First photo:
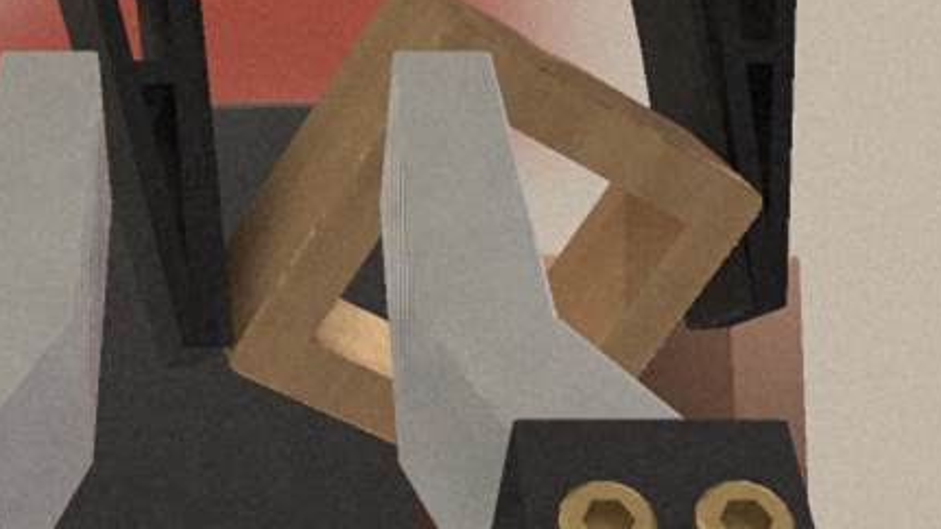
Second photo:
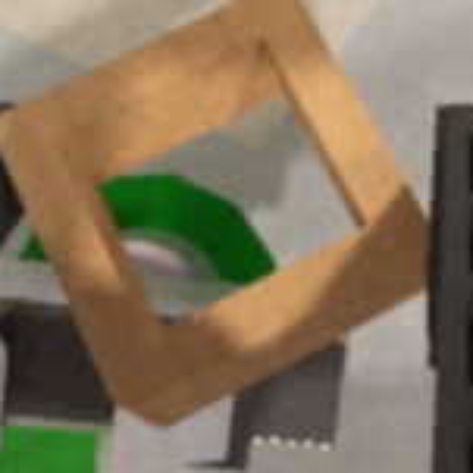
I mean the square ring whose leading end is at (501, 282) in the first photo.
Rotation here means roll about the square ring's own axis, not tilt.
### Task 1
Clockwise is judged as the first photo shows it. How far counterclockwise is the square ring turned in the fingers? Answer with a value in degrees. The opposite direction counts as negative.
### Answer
-30
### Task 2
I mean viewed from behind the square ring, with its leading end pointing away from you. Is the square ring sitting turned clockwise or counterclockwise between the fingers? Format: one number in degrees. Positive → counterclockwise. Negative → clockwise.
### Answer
30
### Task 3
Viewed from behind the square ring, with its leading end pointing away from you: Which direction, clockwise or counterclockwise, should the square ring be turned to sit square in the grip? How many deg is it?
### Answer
clockwise, 30°
